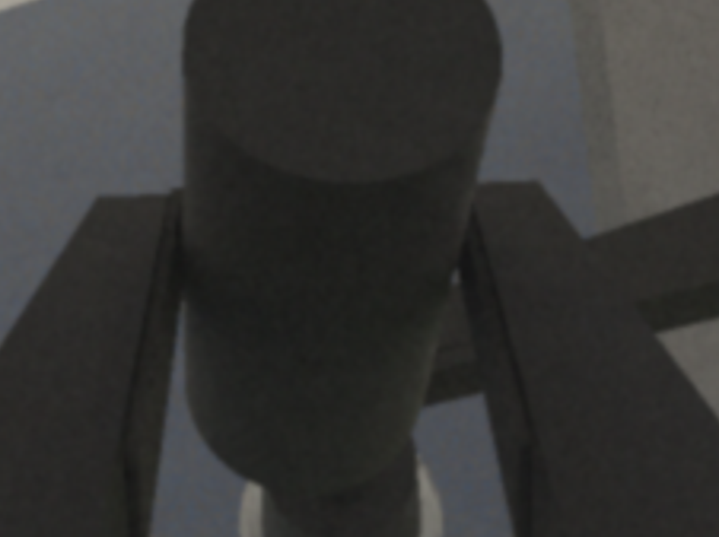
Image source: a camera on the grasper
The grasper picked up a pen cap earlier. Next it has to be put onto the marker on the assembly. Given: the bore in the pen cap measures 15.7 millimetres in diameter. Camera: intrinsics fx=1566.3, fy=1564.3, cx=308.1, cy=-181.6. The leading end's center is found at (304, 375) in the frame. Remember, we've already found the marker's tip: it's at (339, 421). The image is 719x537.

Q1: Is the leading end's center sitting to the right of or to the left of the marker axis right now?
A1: left

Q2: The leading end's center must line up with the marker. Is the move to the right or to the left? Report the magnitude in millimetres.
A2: 2.6 mm right

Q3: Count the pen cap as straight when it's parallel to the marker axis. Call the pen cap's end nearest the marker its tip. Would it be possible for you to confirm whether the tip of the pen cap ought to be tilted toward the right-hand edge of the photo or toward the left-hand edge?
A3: It ought to be tilted toward the right-hand edge.

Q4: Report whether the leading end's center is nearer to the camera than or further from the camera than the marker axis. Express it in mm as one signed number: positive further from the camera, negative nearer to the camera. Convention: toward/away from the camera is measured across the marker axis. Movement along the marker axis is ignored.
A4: +0.3

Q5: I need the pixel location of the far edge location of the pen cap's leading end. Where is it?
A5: (301, 266)

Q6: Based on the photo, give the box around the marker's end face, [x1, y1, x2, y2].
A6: [312, 395, 366, 448]

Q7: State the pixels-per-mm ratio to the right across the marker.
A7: 12.5

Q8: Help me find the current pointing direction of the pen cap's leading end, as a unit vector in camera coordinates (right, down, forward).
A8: [-0.05, 0.70, 0.71]

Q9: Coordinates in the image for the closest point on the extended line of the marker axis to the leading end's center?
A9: (338, 378)

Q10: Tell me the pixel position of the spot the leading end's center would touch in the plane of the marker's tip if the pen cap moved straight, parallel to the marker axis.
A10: (306, 419)
